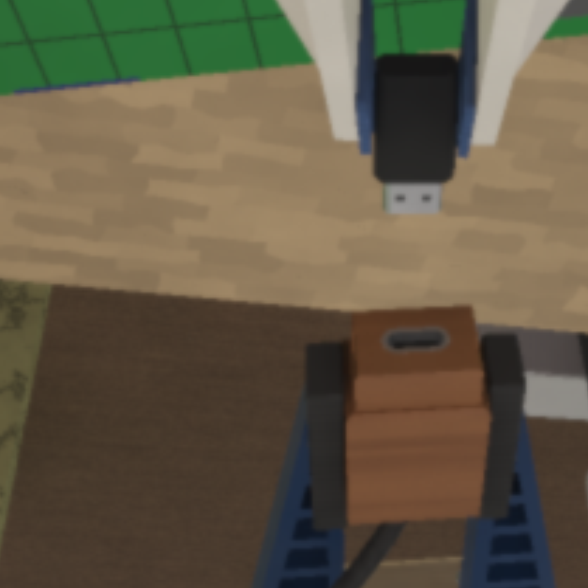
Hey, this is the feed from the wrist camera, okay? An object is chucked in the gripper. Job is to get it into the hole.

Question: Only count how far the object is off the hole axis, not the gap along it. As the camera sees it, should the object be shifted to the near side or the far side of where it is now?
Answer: the near side

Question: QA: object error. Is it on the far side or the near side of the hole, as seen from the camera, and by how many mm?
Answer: Far side, 4.3 mm

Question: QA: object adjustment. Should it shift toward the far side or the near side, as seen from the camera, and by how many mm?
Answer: Near side, 4.3 mm

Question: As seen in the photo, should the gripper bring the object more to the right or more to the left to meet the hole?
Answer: It should bring it more to the right.
